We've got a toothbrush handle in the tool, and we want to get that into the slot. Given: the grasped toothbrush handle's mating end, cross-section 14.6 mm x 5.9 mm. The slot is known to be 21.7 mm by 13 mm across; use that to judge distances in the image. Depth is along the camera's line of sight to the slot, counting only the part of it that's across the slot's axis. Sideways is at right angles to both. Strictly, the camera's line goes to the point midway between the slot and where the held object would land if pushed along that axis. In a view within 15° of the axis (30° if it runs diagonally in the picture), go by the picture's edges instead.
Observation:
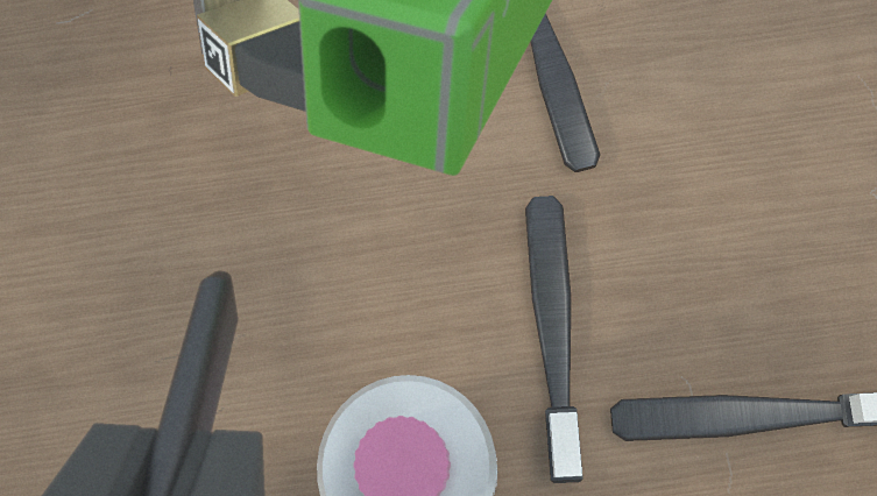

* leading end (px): (223, 286)
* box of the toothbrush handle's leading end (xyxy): [212, 270, 234, 300]
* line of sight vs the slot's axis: 43 deg
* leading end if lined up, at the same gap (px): (273, 182)
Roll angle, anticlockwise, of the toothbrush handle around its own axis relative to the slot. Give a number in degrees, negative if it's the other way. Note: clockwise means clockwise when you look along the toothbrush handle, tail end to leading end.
0
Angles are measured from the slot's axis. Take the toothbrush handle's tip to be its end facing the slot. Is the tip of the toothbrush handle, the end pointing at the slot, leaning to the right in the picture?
No
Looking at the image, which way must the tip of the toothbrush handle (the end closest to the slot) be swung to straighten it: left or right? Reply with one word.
right
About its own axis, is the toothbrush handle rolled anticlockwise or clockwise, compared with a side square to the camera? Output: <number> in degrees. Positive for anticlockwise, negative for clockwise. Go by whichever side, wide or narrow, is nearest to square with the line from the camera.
16
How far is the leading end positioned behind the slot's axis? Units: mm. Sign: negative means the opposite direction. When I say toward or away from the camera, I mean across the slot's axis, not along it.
33.7
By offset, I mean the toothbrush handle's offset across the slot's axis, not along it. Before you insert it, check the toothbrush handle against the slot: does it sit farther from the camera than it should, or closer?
Farther
